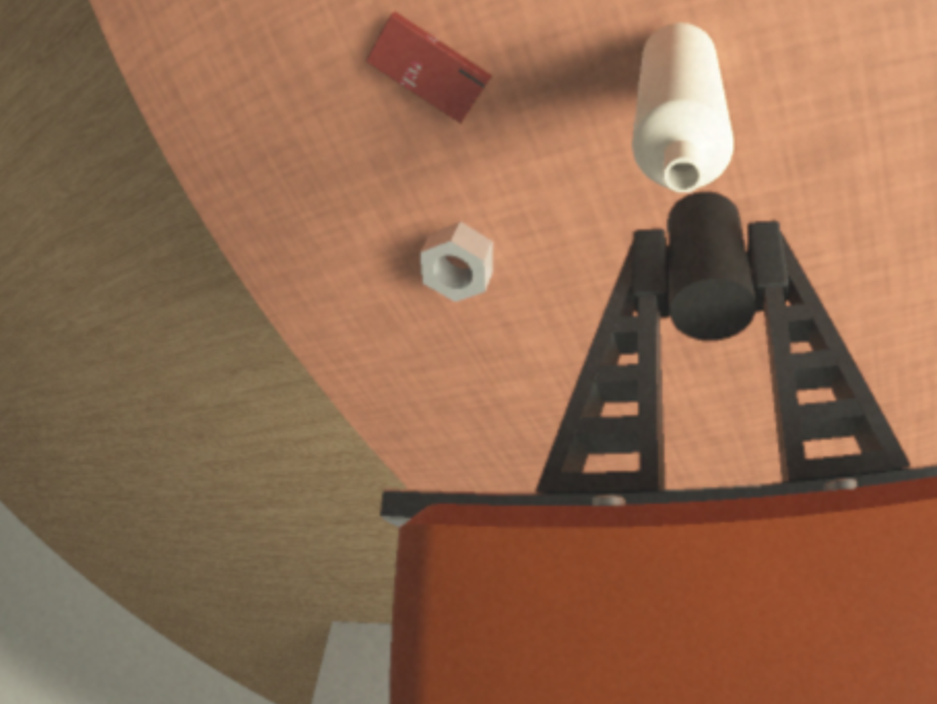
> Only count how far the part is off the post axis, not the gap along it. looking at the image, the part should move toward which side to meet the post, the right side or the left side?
the left side
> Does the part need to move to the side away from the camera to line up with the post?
Yes
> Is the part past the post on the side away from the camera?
No
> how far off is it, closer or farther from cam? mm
closer, 3.6 mm
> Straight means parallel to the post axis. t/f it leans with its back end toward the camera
false
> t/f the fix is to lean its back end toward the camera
true
